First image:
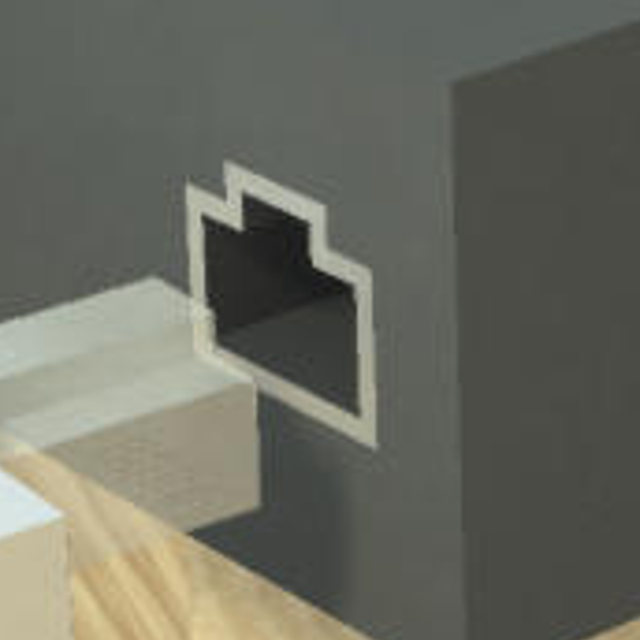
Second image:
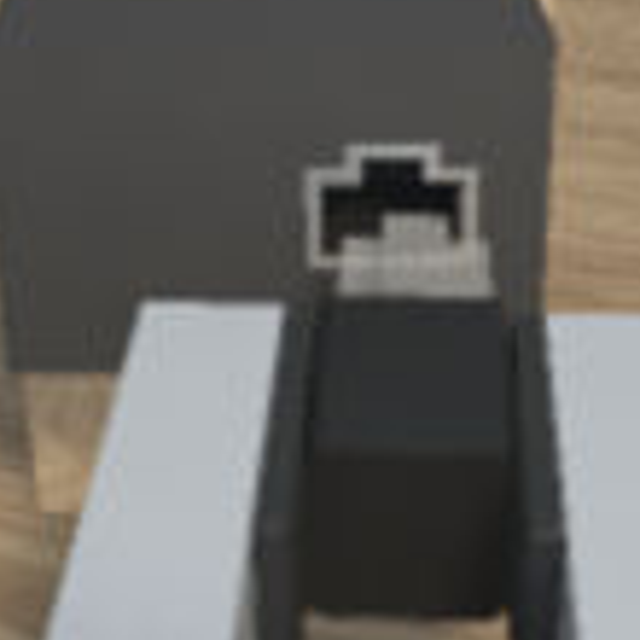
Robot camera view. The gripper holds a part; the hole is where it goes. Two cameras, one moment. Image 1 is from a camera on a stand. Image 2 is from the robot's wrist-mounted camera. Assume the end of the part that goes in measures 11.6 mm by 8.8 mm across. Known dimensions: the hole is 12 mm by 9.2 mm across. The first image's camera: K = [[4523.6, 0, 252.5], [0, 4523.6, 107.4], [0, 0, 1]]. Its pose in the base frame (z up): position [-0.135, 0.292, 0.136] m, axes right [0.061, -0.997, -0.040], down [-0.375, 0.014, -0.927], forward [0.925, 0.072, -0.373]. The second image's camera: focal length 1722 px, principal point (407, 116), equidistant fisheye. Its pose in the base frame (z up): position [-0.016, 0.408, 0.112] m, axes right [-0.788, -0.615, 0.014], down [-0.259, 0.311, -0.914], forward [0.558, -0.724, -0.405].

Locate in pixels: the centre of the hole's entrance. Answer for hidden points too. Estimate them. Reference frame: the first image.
(280, 314)

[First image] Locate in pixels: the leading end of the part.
(193, 398)

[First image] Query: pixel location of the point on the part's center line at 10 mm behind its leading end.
(11, 457)

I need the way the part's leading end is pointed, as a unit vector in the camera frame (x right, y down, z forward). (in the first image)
[0.83, -0.24, 0.50]

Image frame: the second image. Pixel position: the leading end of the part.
(415, 275)

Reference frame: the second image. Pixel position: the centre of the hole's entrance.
(392, 218)

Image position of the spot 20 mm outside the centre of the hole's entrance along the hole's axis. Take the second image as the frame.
(406, 342)

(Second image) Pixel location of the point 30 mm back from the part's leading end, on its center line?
(409, 496)

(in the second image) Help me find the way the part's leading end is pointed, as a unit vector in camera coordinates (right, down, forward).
[0.02, -0.41, 0.91]

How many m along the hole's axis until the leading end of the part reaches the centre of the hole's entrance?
0.007 m

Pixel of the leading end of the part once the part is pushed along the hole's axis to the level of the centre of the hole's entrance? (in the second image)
(410, 237)

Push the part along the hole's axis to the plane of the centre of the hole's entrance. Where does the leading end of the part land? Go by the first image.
(301, 358)

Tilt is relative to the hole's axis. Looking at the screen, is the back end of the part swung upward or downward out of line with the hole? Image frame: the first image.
upward

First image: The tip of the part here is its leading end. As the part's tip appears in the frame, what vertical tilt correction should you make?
Tip tilted up

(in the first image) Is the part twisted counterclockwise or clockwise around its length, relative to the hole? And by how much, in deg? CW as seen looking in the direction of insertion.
0°

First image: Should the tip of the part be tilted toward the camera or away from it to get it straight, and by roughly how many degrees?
Away from the camera, 4°

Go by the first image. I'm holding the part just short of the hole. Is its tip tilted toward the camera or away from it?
Toward the camera.
